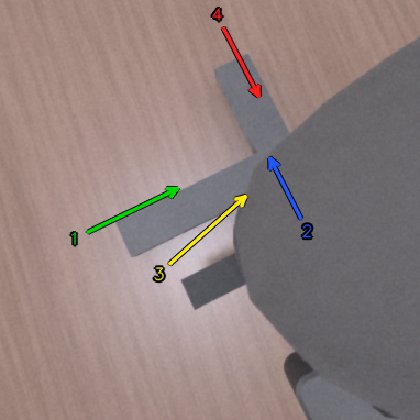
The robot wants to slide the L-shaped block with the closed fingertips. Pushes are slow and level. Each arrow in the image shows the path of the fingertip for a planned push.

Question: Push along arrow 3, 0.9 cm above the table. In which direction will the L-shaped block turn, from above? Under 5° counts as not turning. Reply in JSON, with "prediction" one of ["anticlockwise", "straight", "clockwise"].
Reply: {"prediction": "straight"}
